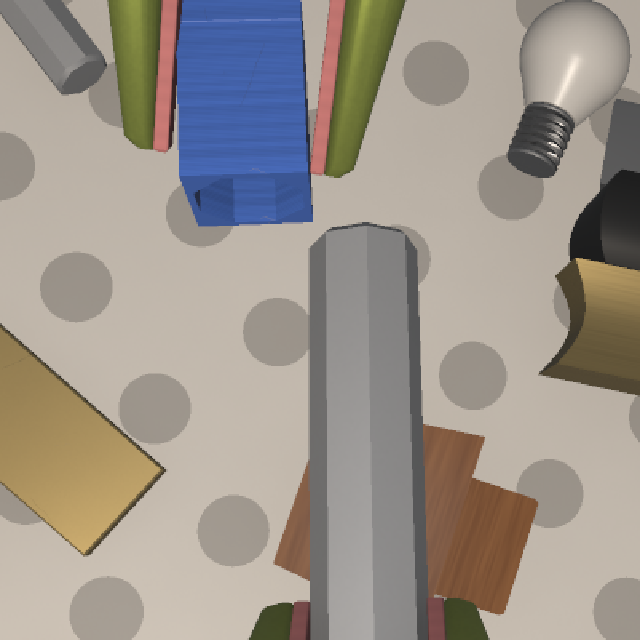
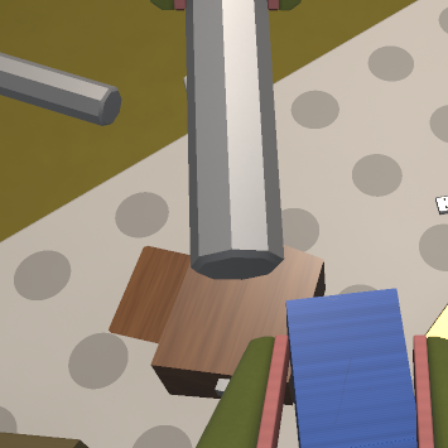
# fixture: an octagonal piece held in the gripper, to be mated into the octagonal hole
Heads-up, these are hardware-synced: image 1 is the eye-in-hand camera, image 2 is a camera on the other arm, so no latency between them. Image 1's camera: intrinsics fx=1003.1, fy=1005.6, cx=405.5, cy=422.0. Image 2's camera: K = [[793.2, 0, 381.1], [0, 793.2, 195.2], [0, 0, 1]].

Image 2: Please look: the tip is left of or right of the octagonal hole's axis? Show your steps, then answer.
Tip at (237, 269), octagonal hole at (339, 310)
Gap along the axis ≈ 9.7 mm
Pushed straight in, it lands at (241, 316)
Its miss has a component of 97.6 px left
Scale that way ≈ 5.18 px/mm
Offset = 97.6 / 5.18 = 18.8 mm
Final answer: left

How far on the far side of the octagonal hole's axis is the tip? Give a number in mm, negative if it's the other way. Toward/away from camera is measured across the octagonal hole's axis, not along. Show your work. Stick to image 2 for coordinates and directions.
Image 2: tip at (237, 269), octagonal hole at (339, 310)
Image 1: tip at (363, 242), octagonal hole at (250, 200)
Let g be the gap along the axis, d the offset away from image 2's camera, and s the offset to the right in image 2
s ≈ -18.8 mm
In image 2 it looks 10.6 mm out along the axis: 0.96 g - 0.28 d - 0.02 s = 10.6
In image 1 it looks 6.9 mm out along the axis: 0.91 g + 0.41 d + 0.02 s = 6.9
Solving: g = 9.6 mm, d = -3.6 mm
Final answer: -3.6

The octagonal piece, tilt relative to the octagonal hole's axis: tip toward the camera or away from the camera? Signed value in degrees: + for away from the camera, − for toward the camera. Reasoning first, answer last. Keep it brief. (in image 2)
Tip at (237, 269)
50 mm back along its center line: (228, 49)
If it were straight, that would be at (221, 56)
The difference has a component of 6.9 px toward the camera
At about 2.67 px/mm, that's 6.9 / 2.67 = 2.6 mm
Its tail end leans asin(2.6 / 50) = 3° that way, so its tip points away from the camera
Final answer: 3

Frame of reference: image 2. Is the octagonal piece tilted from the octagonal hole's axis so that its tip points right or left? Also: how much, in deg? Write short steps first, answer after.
Tip at (237, 269)
50 mm back along its center line: (228, 49)
If it were straight, that would be at (221, 56)
The difference has a component of 8.7 px right
At about 4.61 px/mm, that's 8.7 / 4.61 = 1.9 mm
Its tail end leans asin(1.9 / 50) = 2° that way, so its tip points left
Final answer: left, 2 degrees
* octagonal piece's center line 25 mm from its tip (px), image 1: (365, 385)
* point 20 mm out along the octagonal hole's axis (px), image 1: (253, 312)
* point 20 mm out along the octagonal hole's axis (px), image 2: (327, 218)
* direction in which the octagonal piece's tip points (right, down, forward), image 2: [0.11, 0.93, -0.36]
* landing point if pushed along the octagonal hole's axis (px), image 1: (360, 189)
